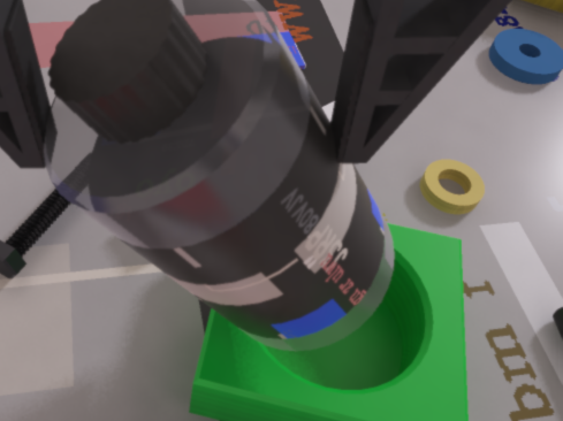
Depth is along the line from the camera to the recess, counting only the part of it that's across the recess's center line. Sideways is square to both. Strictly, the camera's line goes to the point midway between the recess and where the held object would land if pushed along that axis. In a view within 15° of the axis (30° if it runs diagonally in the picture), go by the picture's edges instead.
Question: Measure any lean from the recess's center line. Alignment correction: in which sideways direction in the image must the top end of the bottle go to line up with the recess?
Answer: Right
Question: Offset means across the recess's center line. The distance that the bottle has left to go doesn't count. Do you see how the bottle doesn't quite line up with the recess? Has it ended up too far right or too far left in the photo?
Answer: It's ended up too far left.
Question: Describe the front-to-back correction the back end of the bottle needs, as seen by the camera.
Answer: Leaning away from the camera
